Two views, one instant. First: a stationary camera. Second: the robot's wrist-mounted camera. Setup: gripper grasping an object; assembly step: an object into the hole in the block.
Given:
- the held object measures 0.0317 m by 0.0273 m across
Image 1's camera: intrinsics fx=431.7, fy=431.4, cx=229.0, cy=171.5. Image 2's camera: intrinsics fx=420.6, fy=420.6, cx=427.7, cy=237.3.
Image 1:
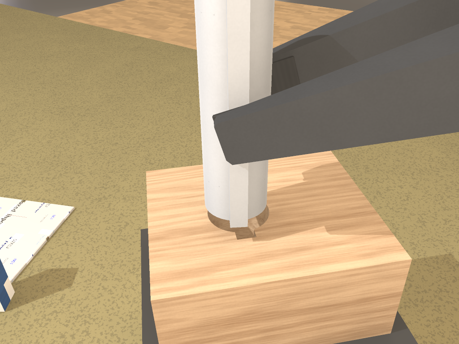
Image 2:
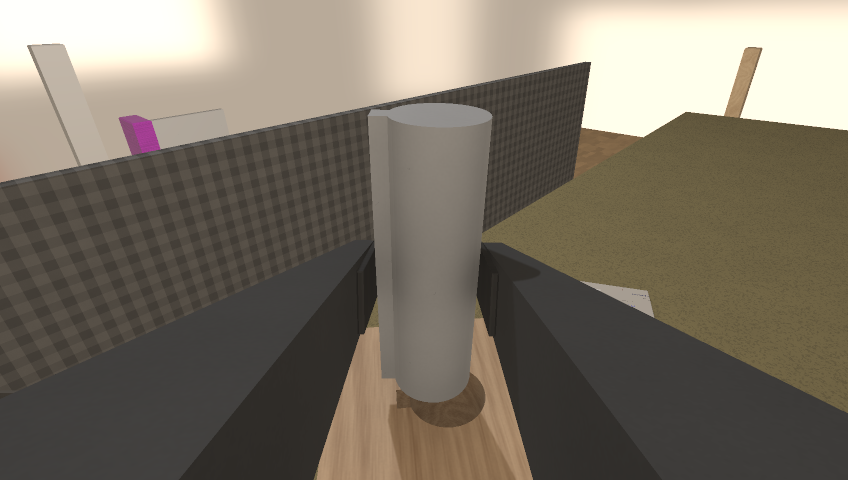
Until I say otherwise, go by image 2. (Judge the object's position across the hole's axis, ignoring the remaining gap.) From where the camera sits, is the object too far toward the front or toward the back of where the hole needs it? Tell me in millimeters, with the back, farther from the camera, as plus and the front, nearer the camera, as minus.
+1.4 mm

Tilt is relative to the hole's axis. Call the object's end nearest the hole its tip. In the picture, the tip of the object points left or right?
left

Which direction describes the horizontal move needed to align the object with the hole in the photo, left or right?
Right

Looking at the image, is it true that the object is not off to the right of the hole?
Yes

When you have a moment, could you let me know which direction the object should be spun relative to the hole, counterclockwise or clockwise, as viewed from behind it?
Counterclockwise

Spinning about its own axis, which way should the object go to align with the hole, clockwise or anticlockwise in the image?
It should go anticlockwise.

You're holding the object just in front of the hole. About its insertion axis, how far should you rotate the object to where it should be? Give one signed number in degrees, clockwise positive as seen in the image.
-7°
